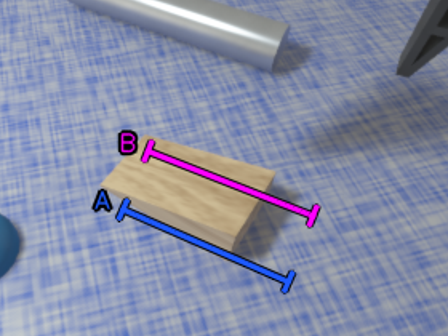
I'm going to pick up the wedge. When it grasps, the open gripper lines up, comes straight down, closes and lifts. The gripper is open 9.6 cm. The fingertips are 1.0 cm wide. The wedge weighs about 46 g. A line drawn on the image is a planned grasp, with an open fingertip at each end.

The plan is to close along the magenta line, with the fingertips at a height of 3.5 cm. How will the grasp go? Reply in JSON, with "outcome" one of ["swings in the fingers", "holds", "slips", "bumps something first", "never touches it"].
{"outcome": "never touches it"}
